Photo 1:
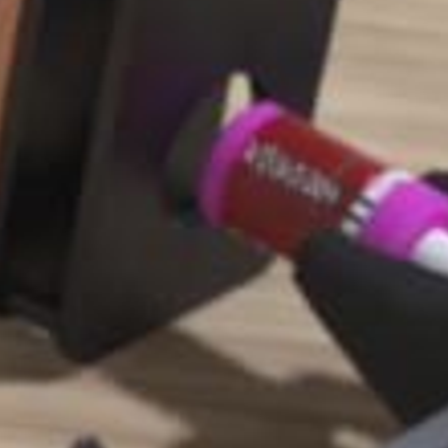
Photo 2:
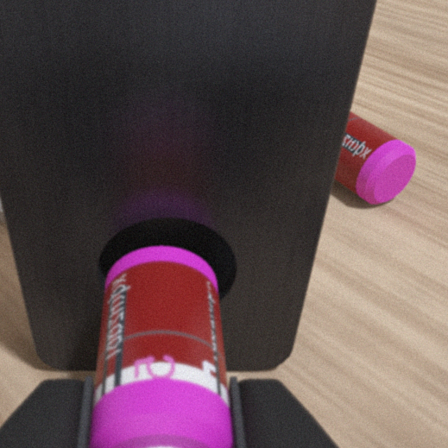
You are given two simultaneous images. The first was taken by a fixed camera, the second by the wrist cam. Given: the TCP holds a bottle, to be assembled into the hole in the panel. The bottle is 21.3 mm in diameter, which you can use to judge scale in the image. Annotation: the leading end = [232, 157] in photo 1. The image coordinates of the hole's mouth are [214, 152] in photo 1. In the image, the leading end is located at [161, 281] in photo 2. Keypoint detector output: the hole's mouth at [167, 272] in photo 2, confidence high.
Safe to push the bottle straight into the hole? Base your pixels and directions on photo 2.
Yes. It's lined up and straight, so slide it straight in.
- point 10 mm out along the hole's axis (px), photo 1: [263, 178]
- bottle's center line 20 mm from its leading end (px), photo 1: [331, 210]
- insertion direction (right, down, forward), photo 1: [-0.73, -0.40, 0.55]
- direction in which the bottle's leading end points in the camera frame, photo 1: [-0.73, -0.40, 0.55]
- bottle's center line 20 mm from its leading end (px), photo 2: [161, 363]
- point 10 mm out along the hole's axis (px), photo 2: [167, 308]
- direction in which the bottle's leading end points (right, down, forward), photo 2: [0.00, -0.67, 0.75]
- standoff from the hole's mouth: 4.3 mm
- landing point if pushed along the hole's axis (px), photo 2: [161, 266]
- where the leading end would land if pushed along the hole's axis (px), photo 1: [212, 146]
